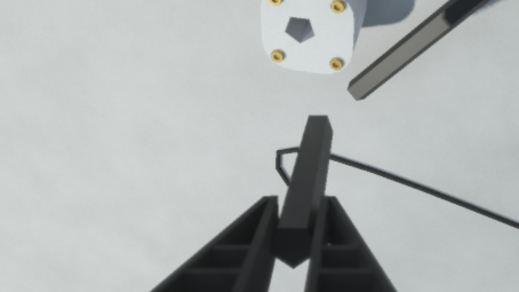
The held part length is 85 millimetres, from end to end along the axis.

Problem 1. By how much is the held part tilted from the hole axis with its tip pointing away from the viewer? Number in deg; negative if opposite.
+25.0
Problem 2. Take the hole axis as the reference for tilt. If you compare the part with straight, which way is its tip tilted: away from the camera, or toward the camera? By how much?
Away from the camera, 25.0 degrees
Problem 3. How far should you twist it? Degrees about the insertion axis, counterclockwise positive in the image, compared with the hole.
-4.6
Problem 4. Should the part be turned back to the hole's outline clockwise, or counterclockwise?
clockwise
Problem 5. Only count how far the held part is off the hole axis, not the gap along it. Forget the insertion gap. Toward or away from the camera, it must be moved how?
Toward the camera
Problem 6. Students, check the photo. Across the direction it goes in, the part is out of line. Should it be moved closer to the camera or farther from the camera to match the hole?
Closer
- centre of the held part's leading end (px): (318, 127)
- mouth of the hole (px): (299, 29)
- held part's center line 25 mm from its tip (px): (313, 151)
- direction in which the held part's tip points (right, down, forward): [0.00, -0.27, 0.96]
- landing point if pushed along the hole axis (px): (340, 62)
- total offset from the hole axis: 18.1 mm
